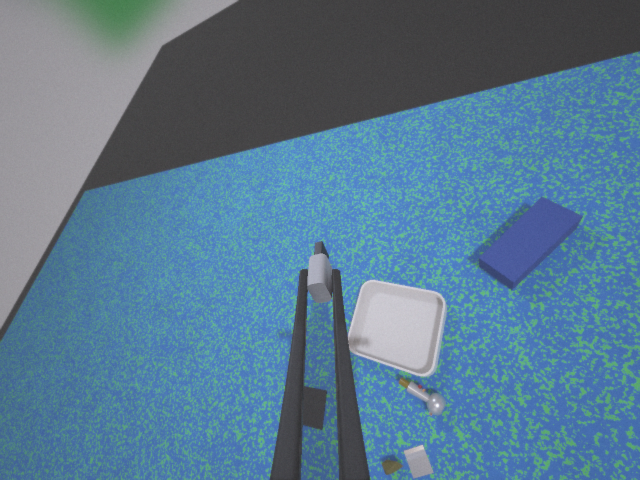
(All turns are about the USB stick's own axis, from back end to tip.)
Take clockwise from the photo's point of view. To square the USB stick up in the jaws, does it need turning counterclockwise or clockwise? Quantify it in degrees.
20 degrees clockwise
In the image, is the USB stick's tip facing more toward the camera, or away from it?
away
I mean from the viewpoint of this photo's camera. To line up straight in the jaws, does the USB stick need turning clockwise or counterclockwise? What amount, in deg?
20 degrees clockwise
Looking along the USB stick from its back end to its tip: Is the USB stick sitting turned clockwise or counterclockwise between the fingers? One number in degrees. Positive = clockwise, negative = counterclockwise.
-20
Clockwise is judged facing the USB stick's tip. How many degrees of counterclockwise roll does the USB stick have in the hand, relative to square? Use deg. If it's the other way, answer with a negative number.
-20
